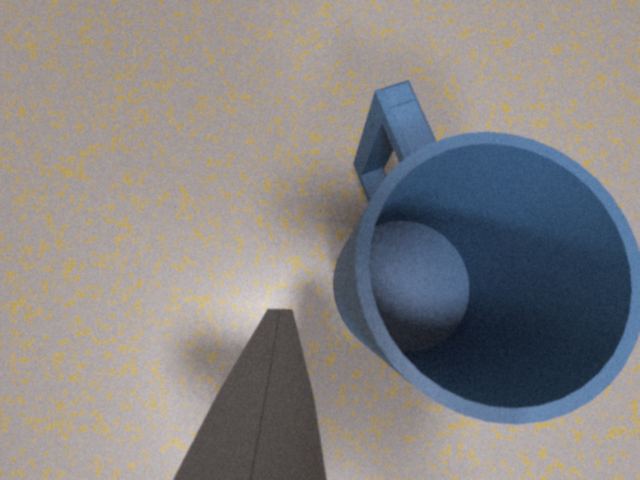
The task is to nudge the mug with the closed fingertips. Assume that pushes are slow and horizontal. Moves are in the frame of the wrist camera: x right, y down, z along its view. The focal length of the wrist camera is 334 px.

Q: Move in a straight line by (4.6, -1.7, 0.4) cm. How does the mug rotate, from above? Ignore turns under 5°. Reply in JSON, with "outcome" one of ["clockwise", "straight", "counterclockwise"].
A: {"outcome": "straight"}

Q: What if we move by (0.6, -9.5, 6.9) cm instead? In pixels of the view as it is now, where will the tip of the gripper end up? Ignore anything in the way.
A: (306, 115)
